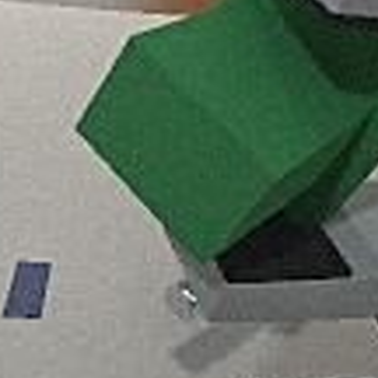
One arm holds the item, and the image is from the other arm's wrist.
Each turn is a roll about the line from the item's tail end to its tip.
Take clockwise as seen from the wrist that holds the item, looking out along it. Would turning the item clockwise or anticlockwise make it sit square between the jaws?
clockwise
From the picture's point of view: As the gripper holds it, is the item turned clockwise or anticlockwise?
clockwise
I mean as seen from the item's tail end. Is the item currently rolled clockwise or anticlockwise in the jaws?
anticlockwise
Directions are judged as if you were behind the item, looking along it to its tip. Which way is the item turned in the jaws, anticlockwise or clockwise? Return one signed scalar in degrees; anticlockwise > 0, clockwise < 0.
15.9
